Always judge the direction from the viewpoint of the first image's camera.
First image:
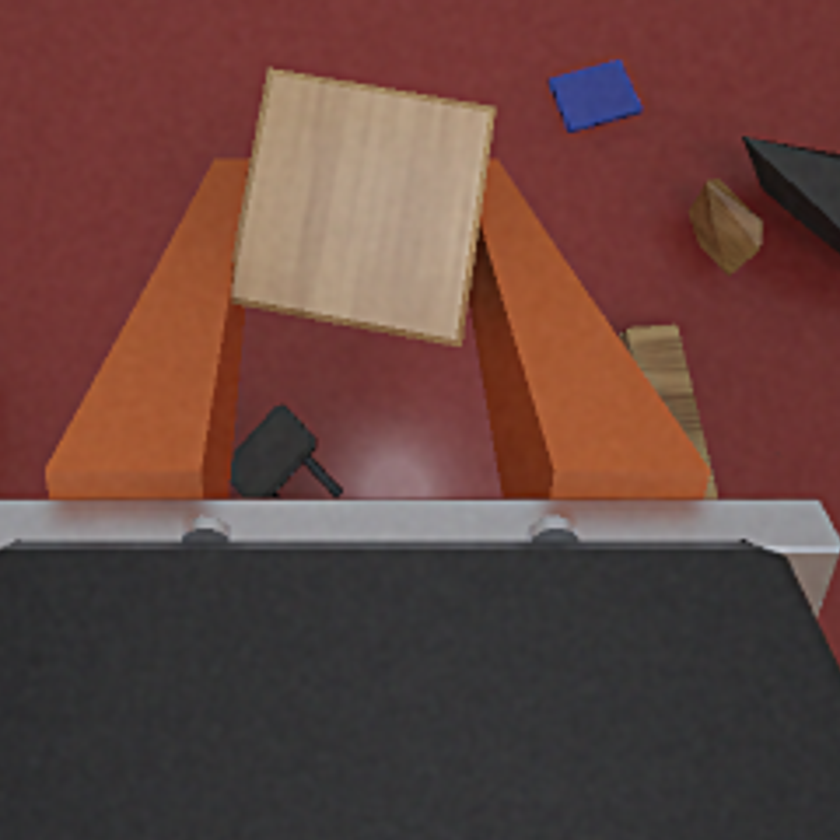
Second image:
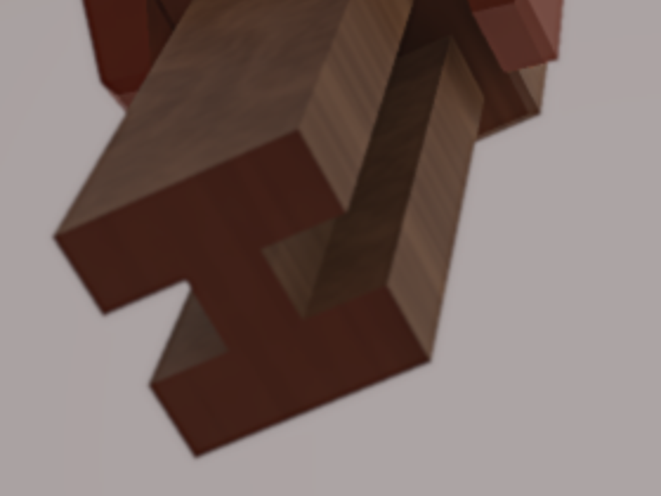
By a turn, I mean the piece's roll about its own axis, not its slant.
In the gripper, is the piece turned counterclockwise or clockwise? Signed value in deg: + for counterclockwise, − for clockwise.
-10

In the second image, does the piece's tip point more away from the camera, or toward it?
Toward

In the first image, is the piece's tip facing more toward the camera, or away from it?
Away

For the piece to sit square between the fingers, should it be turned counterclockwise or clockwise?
Counterclockwise
